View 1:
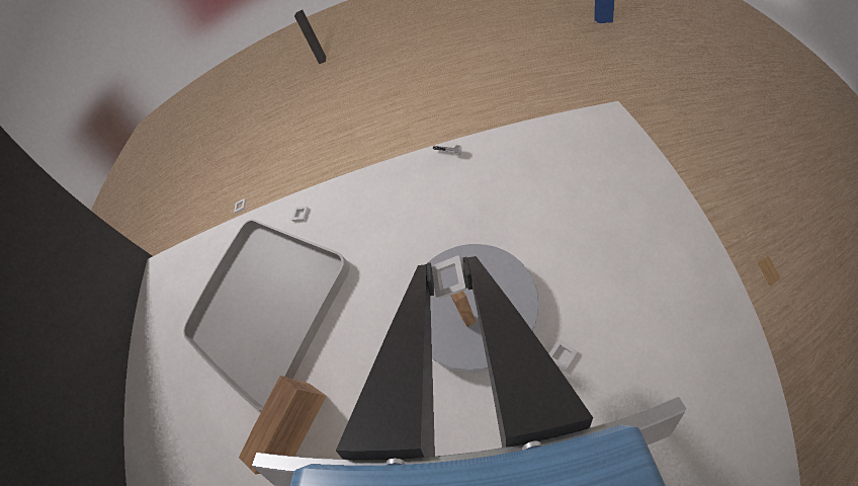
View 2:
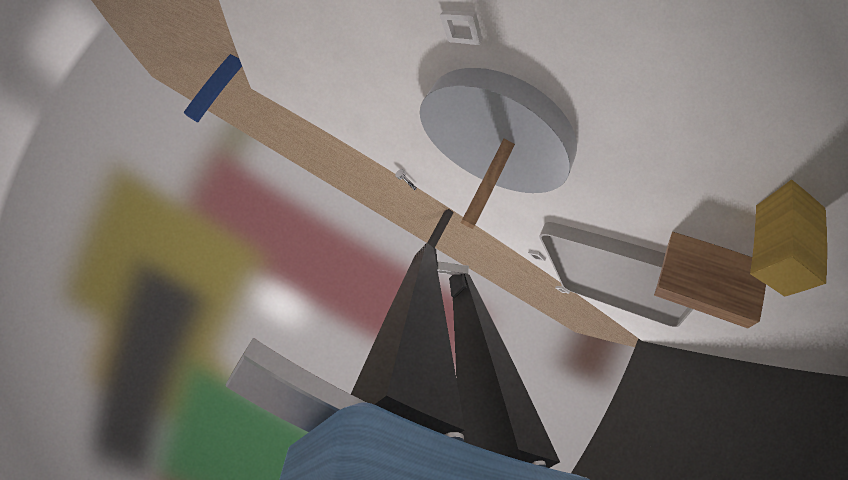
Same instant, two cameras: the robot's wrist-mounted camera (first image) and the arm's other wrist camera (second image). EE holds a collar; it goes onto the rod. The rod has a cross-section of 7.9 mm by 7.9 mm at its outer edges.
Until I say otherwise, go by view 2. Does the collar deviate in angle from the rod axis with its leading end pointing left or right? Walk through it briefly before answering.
Leading end at [446, 264]
10 mm back along its center line: [444, 283]
If it were straight, that would be at [437, 281]
The difference has a component of 7.3 px right
At about 1.88 px/mm, that's 7.3 / 1.88 = 3.9 mm
Its tail end leans asin(3.9 / 10) = 23° that way, so its leading end points left
Final answer: Left

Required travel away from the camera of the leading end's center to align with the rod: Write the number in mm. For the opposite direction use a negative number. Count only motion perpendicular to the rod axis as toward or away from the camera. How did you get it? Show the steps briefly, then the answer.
View 2: leading end at [446, 264], rod at [467, 224]
View 1: leading end at [451, 278], rod at [457, 293]
Let g be the gap along the axis, d the offset away from view 2's camera, and s the offset to the right in view 2
s ≈ -0.1 mm
In view 2 it looks 24.4 mm out along the axis: 0.96 g + 0.29 d = 24.4
In view 1 it looks 9.1 mm out along the axis: 0.39 g + 0.91 d - 0.16 s = 9.1
Solving: g = 25.7 mm, d = -1.0 mm
Final answer: 1.0

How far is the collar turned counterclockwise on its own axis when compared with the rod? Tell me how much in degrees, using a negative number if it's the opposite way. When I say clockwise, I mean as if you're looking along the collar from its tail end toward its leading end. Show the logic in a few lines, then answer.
Across its leading end, its midline runs from [430, 262] to [461, 266]
Matched to the rod, that would run from [429, 263] to [463, 266]
So it's rolled about 22° clockwise
Final answer: -22

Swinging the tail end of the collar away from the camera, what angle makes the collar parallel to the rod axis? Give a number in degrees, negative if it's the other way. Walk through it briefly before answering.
If it were straight, the collar would be seen about 81° from end-on
It's seen about 83° from end-on
Its tail end leans 83 - 81 = 2° farther from the camera, so its leading end points closer to the camera
Final answer: -2
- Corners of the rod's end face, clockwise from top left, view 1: [448, 292], [459, 285], [466, 295], [455, 302]
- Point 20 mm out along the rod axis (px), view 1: [451, 280]
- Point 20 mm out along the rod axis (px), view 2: [451, 255]
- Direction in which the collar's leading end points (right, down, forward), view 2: [0.09, -0.98, 0.19]
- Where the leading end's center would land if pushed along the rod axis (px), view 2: [467, 223]
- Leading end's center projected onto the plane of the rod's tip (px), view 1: [458, 295]
